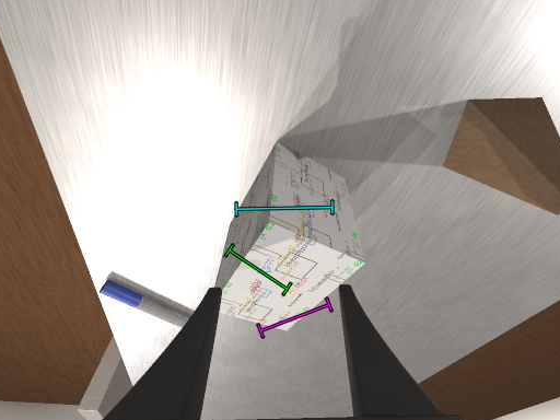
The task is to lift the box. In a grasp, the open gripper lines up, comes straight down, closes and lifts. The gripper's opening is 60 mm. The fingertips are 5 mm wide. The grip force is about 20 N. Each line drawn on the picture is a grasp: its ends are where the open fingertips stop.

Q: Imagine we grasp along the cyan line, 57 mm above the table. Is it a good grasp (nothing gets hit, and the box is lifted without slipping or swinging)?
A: No
